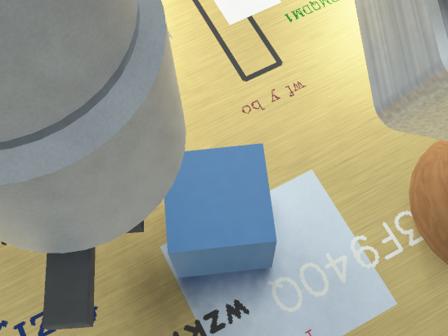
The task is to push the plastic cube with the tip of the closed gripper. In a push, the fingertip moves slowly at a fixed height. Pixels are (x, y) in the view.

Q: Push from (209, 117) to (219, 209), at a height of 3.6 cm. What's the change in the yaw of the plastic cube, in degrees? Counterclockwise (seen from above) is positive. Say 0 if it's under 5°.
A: 0
